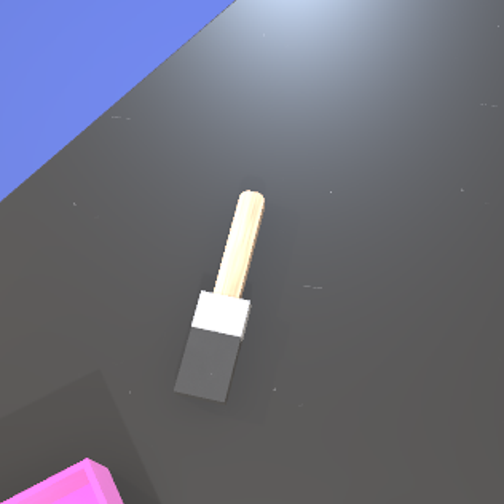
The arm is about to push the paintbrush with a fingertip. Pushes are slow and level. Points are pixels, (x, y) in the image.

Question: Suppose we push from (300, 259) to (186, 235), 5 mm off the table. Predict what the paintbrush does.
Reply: It slides, and turns counterclockwise by about 35° (seen from above).
